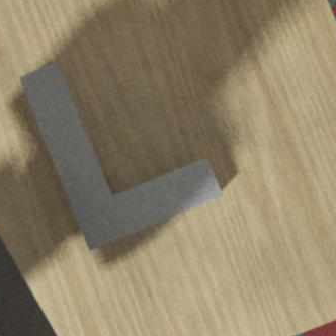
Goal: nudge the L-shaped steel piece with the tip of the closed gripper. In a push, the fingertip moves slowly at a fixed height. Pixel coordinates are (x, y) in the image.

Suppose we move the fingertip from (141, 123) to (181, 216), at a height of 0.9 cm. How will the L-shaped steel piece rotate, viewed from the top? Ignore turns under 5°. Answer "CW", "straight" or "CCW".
CW
